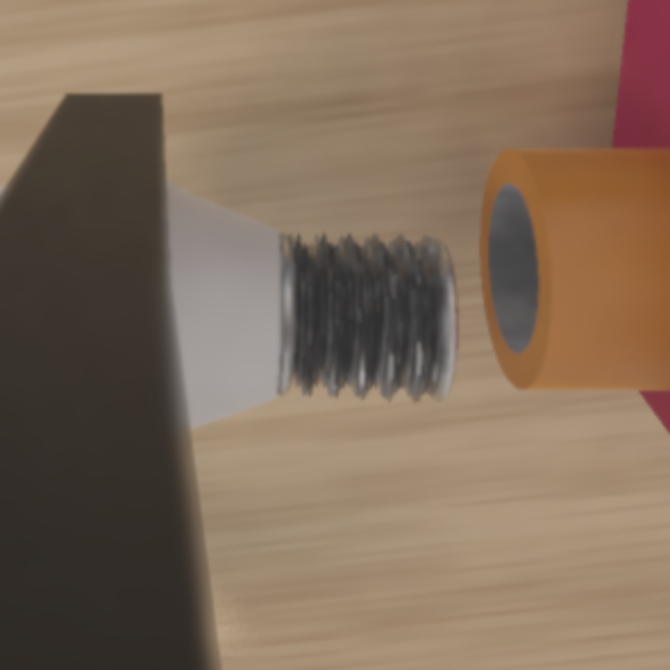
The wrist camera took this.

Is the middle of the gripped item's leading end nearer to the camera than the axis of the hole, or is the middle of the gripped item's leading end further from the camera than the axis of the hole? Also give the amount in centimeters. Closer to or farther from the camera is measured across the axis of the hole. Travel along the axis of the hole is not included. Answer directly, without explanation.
0.57 cm nearer
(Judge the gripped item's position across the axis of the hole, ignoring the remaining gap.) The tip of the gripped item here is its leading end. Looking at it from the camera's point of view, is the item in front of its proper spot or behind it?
front
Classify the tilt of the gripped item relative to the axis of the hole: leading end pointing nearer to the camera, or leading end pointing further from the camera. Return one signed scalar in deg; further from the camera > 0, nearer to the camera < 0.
-1.5
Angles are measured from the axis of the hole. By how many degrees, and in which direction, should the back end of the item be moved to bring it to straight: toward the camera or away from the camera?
1.5°, toward the camera
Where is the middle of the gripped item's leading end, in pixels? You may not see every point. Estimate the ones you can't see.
(442, 318)
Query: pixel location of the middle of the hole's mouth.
(511, 267)
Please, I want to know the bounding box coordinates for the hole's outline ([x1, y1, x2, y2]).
[488, 183, 538, 352]
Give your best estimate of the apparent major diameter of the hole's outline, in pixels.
170
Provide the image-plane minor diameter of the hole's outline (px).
49
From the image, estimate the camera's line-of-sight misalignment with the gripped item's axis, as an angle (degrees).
78.4
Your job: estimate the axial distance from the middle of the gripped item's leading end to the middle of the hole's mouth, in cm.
0.92
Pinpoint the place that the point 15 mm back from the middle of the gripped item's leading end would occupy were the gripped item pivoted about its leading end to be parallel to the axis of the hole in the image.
(295, 318)
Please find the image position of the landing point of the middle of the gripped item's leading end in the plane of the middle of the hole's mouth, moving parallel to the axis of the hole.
(531, 318)
